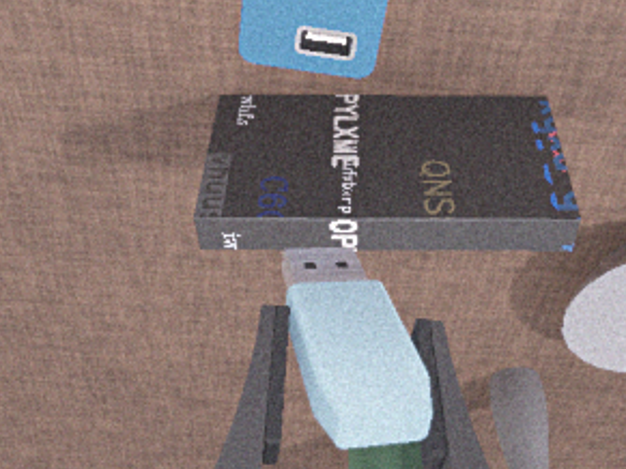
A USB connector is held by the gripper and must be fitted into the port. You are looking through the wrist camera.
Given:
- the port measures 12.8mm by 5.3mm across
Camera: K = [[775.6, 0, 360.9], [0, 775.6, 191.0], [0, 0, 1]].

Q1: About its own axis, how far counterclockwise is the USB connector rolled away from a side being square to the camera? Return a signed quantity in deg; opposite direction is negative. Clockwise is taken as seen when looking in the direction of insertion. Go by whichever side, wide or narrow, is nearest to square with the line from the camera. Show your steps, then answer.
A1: Across its leading end, its midline runs from (282, 259) to (351, 257)
Square to the camera, that would run from (284, 271) to (350, 245)
So it's rolled about 24° clockwise
So: -24
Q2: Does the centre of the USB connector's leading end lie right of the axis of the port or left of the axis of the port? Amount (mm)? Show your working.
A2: Leading end at (317, 258), port at (325, 43)
Gap along the axis ≈ 75.1 mm
Pushed straight in, it lands at (323, 58)
Its miss has a component of 2.1 px left
Scale that way ≈ 4.08 px/mm
Offset = 2.1 / 4.08 = 0.5 mm
So: Left, 0.5 mm
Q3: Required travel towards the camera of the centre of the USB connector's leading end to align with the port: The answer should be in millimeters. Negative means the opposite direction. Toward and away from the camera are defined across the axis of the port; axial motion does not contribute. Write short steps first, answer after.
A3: Leading end at (317, 258), port at (325, 43)
Gap along the axis ≈ 75.1 mm
Pushed straight in, it lands at (323, 58)
Its miss has a component of 15.5 px away from the camera
Scale that way ≈ 3.73 px/mm
Offset = 15.5 / 3.73 = 4.2 mm
So: 4.2
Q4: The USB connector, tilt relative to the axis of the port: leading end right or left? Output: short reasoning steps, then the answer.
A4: Leading end at (317, 258)
30 mm back along its center line: (364, 376)
If it were straight, that would be at (312, 401)
The difference has a component of 50.4 px right
At about 7.3 px/mm, that's 50.4 / 7.3 = 6.9 mm
Its rear end leans asin(6.9 / 30) = 13° that way, so its leading end points left
So: Left
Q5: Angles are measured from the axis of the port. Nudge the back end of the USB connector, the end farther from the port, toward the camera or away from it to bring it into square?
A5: Away from it
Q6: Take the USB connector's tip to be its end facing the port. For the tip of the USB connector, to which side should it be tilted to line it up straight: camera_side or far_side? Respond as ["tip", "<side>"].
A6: ["tip", "camera_side"]
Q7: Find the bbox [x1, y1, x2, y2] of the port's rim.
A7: [298, 29, 353, 56]
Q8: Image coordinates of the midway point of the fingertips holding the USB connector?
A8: (351, 322)
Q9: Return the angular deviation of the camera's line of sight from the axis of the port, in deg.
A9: 25 degrees
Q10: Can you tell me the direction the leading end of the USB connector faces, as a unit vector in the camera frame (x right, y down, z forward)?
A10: [-0.26, -0.46, 0.85]
